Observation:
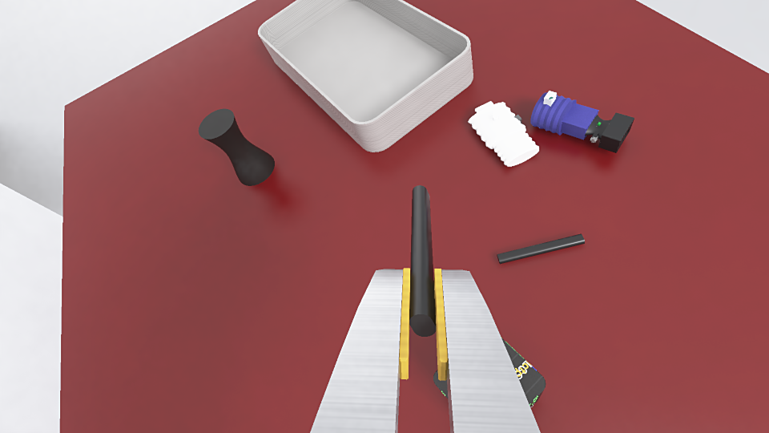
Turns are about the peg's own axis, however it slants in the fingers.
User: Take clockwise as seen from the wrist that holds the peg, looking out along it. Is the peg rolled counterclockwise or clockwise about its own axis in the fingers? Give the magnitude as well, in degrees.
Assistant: Counterclockwise, 22°
